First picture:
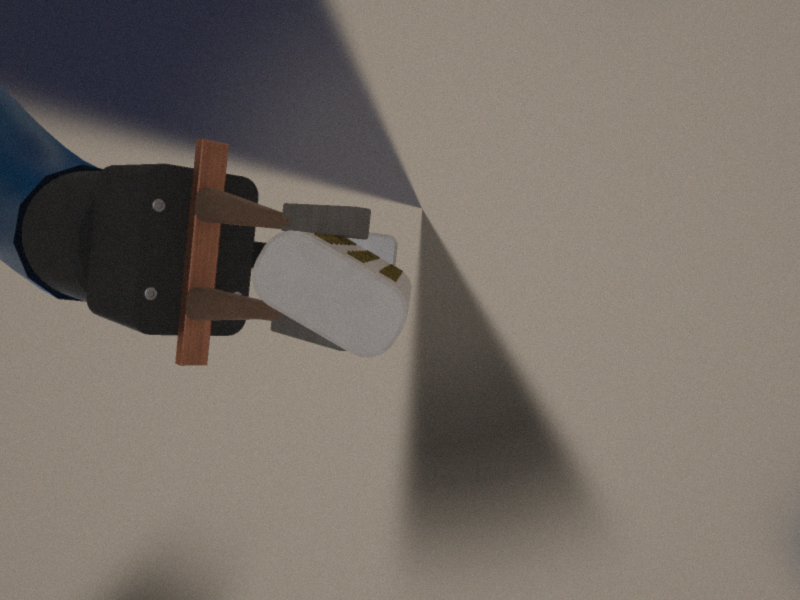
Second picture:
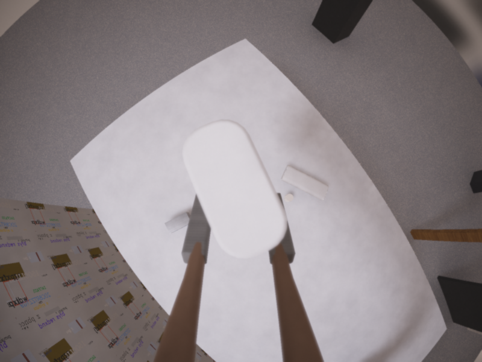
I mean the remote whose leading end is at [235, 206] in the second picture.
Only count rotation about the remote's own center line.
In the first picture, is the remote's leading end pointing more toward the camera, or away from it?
toward
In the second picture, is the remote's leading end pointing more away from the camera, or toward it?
away
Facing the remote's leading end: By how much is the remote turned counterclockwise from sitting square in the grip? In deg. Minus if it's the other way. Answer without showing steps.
-24
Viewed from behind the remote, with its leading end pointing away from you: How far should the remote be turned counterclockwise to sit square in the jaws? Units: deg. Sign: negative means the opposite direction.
-24
